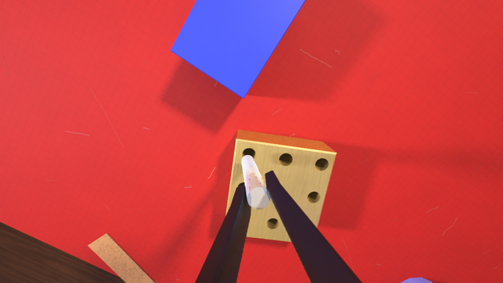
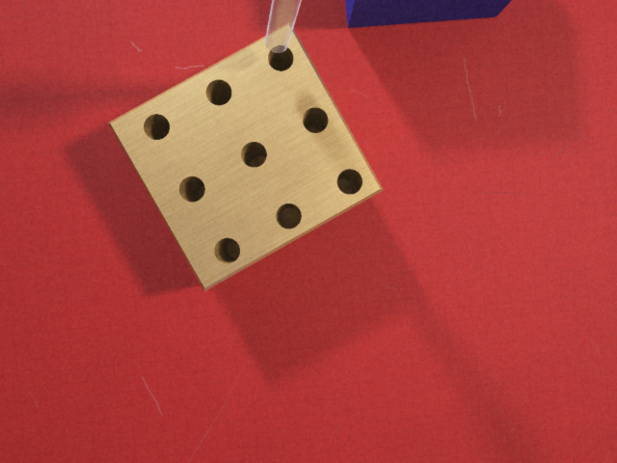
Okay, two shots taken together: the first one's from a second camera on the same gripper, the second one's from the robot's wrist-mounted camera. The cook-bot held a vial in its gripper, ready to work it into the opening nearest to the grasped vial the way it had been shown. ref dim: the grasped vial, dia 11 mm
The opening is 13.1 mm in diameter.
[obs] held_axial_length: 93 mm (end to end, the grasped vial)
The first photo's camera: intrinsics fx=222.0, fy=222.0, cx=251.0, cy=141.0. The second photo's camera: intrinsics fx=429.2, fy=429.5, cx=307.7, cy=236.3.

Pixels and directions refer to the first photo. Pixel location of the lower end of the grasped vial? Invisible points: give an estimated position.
x=247, y=161
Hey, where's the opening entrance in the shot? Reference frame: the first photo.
x=249, y=154
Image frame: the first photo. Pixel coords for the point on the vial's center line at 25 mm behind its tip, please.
x=249, y=167
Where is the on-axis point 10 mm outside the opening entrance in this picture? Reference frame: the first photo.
x=249, y=158
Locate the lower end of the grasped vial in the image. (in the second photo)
x=276, y=42
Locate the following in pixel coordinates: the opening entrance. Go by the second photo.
x=280, y=58
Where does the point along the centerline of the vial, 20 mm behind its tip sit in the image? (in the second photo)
x=282, y=19
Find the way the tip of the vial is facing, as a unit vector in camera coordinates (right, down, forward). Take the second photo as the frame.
[-0.19, 0.04, 0.98]
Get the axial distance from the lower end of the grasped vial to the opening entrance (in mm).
16.3
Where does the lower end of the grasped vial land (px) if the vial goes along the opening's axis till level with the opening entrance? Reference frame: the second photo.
x=278, y=56
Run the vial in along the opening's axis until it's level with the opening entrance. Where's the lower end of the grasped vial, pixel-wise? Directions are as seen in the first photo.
x=247, y=155
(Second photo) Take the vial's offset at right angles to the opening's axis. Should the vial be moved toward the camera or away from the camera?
toward the camera
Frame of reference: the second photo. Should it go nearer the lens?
Yes
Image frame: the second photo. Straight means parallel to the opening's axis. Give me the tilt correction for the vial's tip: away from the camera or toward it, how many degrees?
Away from the camera, 2.1°
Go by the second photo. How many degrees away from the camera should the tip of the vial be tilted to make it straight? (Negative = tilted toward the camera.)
2.1°
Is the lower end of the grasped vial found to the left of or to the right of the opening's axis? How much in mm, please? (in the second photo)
1.3 mm left
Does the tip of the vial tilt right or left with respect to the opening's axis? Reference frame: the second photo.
left
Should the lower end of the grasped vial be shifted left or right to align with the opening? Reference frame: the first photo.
right
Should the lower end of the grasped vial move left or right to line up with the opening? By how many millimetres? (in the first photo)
1.4 mm right
